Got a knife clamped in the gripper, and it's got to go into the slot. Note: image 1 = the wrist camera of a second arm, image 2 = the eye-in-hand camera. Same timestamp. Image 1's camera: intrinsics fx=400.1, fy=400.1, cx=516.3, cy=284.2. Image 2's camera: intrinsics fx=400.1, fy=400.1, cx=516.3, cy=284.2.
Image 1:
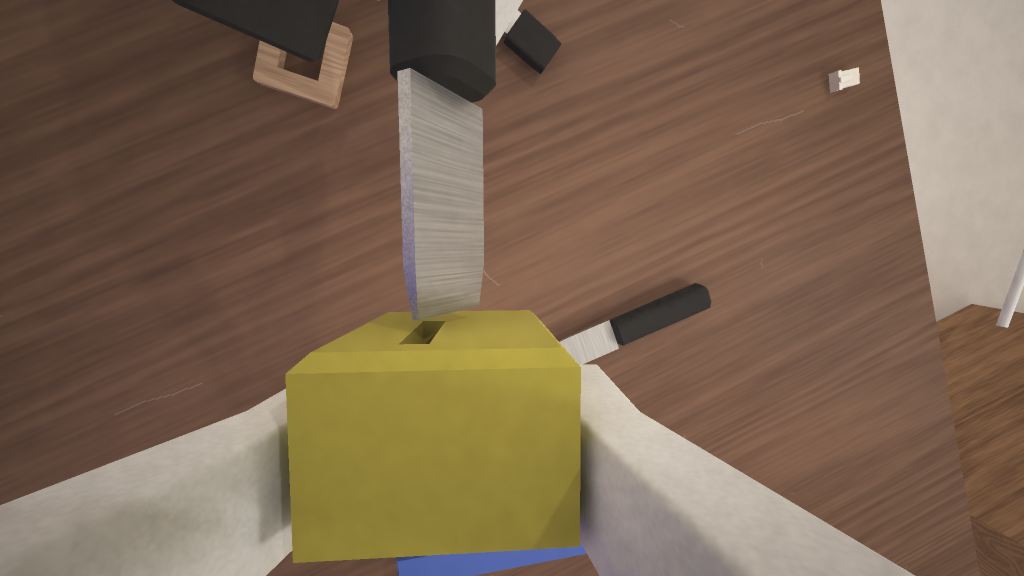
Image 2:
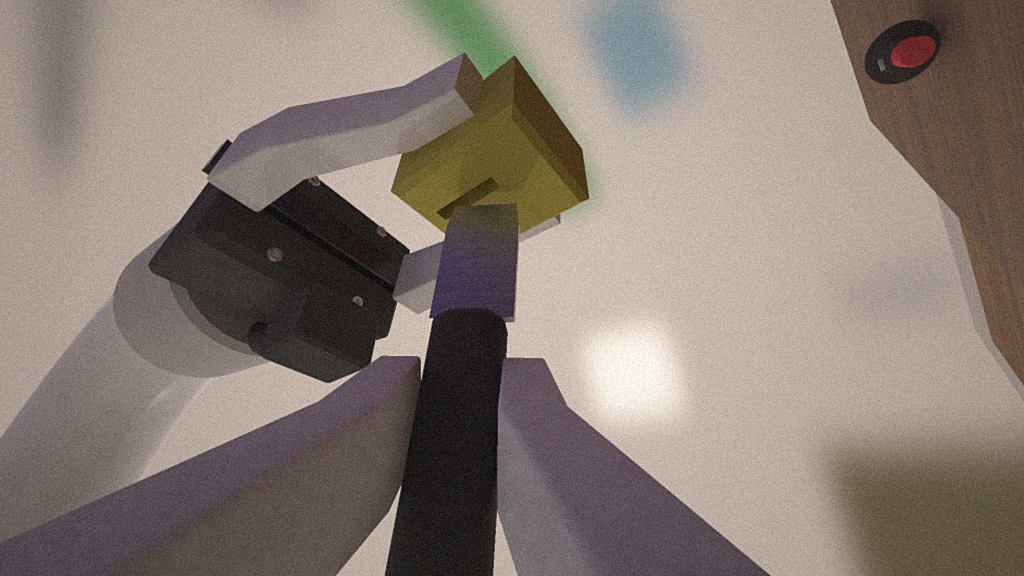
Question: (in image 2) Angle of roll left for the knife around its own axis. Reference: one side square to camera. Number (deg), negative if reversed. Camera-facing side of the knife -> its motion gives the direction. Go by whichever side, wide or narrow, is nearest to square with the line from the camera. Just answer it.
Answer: 15
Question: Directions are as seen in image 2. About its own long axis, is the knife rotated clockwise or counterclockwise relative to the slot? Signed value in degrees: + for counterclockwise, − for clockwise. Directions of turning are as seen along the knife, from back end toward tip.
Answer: -31
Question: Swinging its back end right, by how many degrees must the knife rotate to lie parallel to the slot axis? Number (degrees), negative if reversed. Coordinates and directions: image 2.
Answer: 1
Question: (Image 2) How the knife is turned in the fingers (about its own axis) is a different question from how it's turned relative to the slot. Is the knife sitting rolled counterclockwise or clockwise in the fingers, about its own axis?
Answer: counterclockwise
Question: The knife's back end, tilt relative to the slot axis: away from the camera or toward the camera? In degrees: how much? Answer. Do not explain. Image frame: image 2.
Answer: away, 1 degree
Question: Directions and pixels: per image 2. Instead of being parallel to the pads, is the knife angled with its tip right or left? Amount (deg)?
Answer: right, 2 degrees
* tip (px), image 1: [449, 312]
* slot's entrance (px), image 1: [425, 330]
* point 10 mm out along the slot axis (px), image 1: [424, 267]
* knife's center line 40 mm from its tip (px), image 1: [444, 62]
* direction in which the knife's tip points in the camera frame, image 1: [0.00, 1.00, 0.09]
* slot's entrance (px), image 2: [467, 199]
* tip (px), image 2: [485, 206]
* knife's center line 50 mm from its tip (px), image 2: [464, 384]
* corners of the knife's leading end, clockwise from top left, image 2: [455, 206], [516, 203], [516, 206], [456, 209]
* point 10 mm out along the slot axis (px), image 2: [463, 226]
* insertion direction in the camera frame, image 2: [0.01, -0.80, 0.60]
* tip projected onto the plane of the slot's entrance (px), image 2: [486, 200]
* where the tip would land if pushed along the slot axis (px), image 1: [449, 326]
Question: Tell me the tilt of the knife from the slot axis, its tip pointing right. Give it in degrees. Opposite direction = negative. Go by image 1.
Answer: 0
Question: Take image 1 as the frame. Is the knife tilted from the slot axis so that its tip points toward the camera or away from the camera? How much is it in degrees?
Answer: away, 2 degrees
